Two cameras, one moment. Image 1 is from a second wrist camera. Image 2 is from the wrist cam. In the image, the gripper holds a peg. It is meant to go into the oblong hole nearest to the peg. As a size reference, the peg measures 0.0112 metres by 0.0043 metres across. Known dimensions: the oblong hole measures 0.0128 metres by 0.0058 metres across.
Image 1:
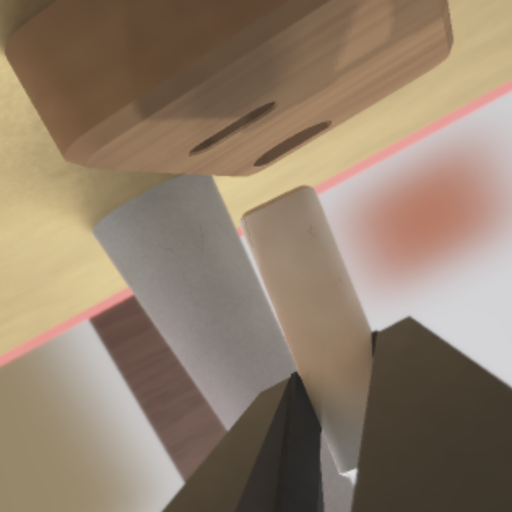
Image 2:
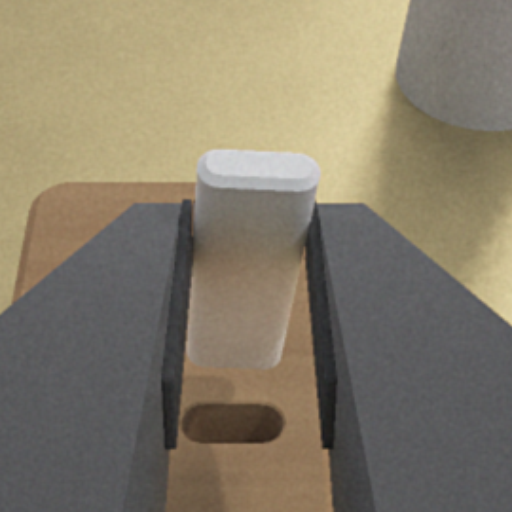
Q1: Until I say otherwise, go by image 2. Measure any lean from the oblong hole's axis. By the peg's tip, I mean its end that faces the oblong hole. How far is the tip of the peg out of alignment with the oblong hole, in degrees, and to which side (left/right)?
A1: 4 degrees, left

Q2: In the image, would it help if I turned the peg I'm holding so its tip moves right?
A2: Yes

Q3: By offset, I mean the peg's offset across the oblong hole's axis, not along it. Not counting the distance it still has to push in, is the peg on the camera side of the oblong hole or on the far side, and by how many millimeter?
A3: On the far side, 3.0 mm.

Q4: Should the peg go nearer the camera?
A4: Yes

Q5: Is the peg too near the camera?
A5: No

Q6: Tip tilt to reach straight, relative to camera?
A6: 10° toward the camera.

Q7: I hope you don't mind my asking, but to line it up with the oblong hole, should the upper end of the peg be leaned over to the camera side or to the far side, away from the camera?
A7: Far side
